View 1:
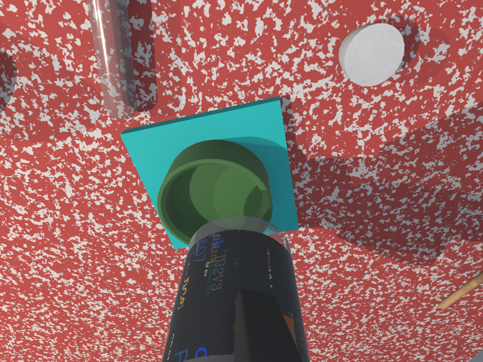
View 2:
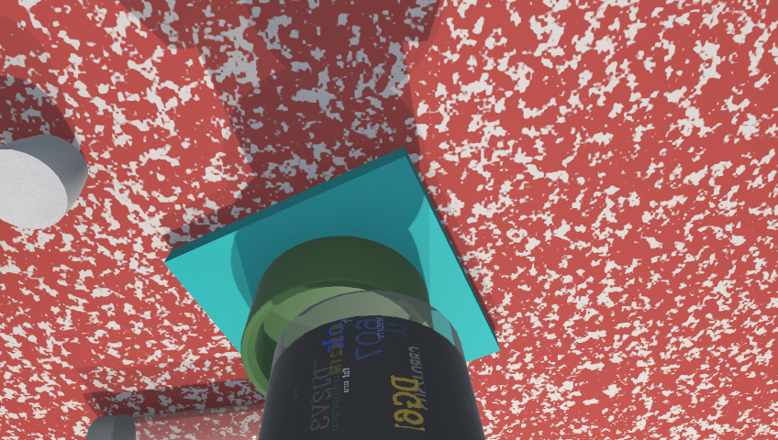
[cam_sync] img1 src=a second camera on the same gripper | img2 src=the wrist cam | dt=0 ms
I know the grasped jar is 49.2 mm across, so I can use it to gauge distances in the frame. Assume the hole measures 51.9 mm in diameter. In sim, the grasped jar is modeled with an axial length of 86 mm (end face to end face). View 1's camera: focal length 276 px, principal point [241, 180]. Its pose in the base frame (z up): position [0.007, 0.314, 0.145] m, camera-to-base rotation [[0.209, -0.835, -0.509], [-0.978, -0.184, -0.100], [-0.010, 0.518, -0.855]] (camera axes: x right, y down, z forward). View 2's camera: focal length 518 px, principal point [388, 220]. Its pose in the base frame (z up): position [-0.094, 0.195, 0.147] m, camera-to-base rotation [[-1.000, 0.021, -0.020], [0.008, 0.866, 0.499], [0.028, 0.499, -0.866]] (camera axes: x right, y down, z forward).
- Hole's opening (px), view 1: [214, 210]
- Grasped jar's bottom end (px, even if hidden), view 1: [239, 251]
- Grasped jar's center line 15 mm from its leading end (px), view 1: [238, 276]
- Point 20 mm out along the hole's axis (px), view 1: [210, 237]
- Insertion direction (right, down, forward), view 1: [0.01, -0.52, 0.86]
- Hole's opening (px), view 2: [339, 358]
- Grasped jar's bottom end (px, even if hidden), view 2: [369, 359]
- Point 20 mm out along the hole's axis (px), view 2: [335, 411]
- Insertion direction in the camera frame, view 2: [-0.03, -0.50, 0.87]
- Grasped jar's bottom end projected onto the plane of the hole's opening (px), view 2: [369, 318]
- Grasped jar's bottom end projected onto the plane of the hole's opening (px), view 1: [240, 229]
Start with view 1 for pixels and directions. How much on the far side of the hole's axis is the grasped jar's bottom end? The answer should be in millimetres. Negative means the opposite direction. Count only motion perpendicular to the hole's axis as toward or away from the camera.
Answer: 11.3
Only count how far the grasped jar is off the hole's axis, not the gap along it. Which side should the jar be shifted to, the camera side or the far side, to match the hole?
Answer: The camera side, 11.3 mm.
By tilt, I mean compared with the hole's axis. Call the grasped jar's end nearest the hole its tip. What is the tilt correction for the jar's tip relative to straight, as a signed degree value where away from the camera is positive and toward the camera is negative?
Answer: +2°
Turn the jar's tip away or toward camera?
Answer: away
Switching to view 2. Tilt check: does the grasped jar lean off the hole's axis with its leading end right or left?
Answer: Left
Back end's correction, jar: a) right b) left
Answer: b
